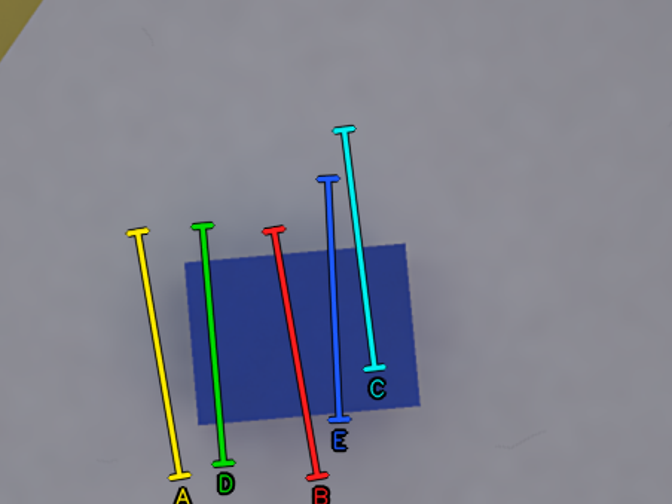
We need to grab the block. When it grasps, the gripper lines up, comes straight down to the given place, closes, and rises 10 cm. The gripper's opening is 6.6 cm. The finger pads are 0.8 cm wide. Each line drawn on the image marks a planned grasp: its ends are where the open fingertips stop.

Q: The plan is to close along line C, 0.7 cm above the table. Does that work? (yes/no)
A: no
